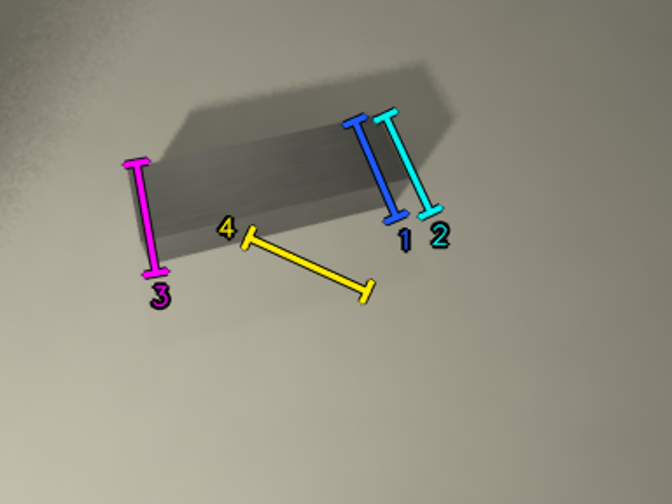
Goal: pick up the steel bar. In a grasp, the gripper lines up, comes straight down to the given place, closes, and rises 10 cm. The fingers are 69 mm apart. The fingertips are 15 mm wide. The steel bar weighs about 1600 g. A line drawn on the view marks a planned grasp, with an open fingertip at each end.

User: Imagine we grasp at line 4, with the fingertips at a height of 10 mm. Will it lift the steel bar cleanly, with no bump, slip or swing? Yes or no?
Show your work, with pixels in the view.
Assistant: Open fingertips: (248, 237) and (367, 291)
Way in: a finger hits the steel bar at (249, 210).
Answer: No
